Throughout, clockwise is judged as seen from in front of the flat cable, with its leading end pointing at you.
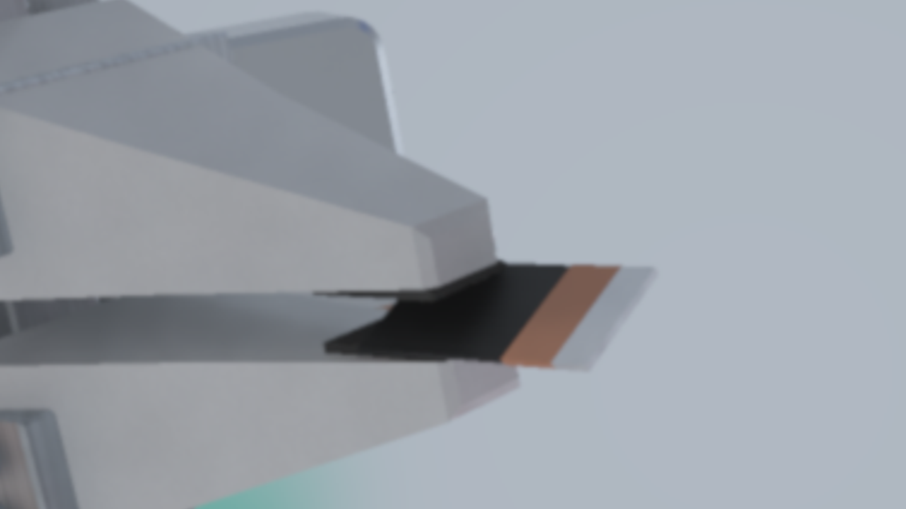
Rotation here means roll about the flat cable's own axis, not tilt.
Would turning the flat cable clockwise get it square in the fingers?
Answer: Yes
